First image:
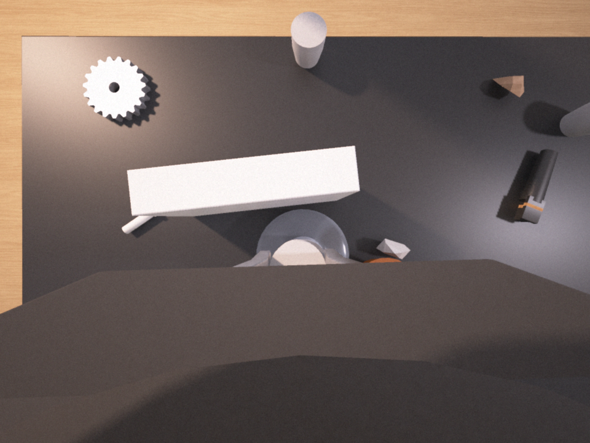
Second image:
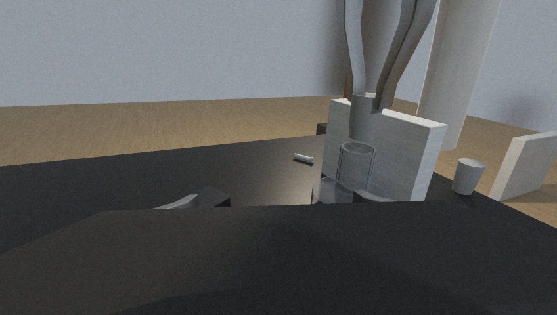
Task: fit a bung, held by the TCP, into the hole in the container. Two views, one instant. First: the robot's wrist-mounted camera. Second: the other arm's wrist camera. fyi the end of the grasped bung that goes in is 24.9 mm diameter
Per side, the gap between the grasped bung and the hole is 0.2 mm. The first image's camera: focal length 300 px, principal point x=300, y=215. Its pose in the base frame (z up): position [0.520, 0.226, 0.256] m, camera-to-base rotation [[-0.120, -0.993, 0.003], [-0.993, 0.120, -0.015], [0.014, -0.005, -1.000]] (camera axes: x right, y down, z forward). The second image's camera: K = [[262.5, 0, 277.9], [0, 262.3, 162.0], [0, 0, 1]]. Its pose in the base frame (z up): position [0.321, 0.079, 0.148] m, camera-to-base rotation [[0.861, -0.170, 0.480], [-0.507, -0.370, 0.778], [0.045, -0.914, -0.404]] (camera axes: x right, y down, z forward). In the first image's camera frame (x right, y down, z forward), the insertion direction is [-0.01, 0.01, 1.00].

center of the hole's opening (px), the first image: x=304, y=264
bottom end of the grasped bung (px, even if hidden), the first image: x=297, y=258
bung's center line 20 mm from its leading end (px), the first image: x=297, y=263
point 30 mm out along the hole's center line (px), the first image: x=306, y=274
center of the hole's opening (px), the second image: x=358, y=147
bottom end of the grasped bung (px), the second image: x=361, y=137
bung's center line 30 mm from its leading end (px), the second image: x=367, y=103
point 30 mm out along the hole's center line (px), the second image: x=364, y=112
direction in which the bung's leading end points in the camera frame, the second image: [-0.04, 0.91, 0.41]
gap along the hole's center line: 7 mm
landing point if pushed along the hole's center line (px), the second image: x=359, y=145
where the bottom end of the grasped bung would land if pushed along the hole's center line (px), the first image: x=297, y=256
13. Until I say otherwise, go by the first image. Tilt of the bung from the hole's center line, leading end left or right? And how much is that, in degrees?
0°
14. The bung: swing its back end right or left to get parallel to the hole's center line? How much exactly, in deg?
0°
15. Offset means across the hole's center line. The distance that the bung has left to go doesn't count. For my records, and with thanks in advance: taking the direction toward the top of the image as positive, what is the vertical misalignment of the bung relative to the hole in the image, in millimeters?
+5 mm
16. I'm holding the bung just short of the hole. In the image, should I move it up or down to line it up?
down
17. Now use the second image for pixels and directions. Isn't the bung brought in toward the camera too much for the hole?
No
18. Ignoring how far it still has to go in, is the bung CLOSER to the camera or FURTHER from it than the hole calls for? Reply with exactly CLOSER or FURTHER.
FURTHER
